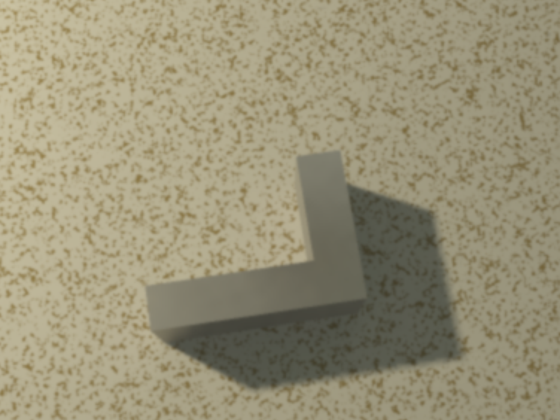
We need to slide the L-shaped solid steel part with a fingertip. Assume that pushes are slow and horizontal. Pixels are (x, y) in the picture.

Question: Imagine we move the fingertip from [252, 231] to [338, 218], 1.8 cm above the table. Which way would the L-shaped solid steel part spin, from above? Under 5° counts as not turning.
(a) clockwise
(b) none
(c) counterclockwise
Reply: a

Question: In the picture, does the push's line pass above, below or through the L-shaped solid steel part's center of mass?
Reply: Above it

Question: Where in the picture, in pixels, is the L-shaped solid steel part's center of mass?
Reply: [280, 271]

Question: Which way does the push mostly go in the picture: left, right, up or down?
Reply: right
